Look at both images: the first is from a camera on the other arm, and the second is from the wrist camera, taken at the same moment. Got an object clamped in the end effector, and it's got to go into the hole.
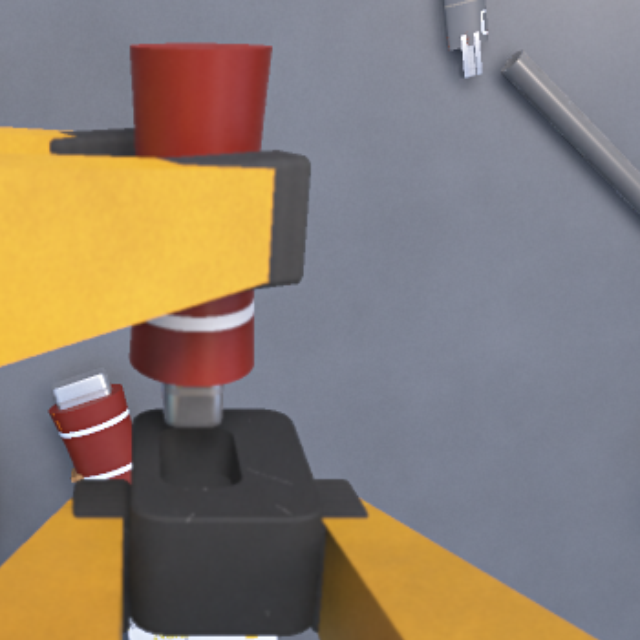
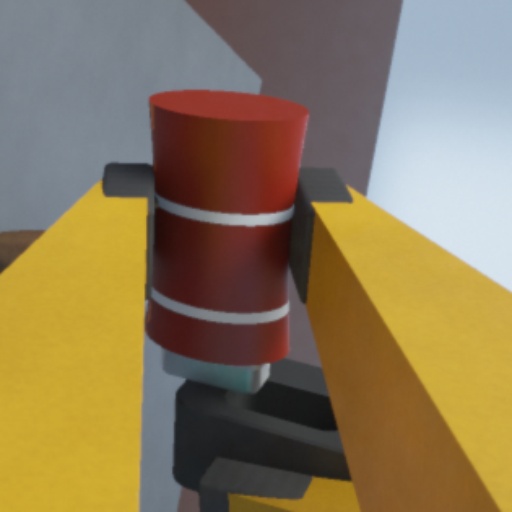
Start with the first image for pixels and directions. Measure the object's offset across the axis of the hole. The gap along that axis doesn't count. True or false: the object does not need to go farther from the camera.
True
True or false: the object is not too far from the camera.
False
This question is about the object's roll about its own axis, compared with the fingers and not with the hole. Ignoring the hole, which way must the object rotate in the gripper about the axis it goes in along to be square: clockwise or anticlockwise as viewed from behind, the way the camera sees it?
anticlockwise
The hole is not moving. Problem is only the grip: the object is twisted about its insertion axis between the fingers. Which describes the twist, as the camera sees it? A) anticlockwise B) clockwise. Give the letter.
B
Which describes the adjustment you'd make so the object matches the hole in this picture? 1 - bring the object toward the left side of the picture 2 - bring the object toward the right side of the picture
2
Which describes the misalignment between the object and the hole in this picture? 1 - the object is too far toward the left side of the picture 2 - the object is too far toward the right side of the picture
1
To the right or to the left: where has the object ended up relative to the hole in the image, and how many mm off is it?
To the left, 1.4 mm
